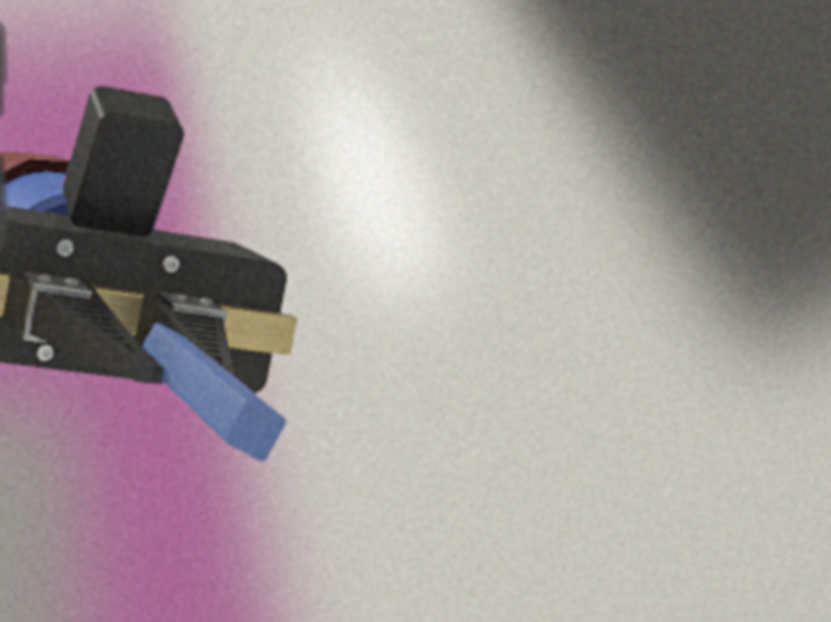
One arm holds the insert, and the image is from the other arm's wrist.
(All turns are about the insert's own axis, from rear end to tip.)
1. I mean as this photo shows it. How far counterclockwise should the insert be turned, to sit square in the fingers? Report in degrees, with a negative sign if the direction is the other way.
20
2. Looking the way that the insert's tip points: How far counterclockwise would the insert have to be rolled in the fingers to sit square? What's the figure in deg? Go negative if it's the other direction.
-20
